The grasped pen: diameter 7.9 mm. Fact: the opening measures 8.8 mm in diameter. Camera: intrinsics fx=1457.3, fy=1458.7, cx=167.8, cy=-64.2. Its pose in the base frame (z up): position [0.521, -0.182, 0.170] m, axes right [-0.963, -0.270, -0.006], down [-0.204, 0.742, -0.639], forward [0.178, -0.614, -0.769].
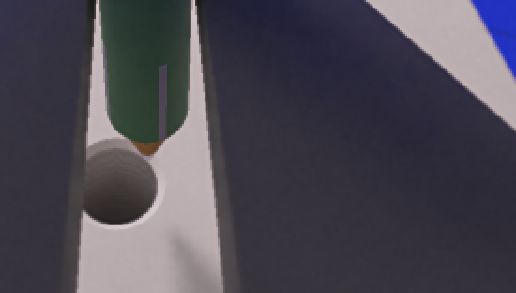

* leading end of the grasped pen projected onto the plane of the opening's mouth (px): [147, 182]
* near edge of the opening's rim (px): [115, 222]
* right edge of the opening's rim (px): [157, 183]

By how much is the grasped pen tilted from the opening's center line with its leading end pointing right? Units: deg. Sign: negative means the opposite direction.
1

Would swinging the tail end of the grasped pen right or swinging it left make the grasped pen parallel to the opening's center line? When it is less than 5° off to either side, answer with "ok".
ok
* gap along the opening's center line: 6 mm
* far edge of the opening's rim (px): [116, 145]

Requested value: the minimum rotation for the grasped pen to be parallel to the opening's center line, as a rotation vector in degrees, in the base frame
[1, -1, 0]
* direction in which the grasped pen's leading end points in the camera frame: [0.00, 0.56, 0.83]

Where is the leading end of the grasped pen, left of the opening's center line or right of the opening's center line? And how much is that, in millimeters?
right, 3 mm

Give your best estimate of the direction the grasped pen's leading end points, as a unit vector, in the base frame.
[0.04, -0.09, -1.00]

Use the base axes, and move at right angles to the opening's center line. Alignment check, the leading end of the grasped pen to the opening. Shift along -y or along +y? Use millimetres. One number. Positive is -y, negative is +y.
-1
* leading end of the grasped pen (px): [148, 157]
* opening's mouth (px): [116, 183]
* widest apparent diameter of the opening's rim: 84 px
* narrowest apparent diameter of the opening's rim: 77 px
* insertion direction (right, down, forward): [-0.03, 0.57, 0.82]
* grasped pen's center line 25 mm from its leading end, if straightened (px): [152, 31]
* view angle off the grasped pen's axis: 25°
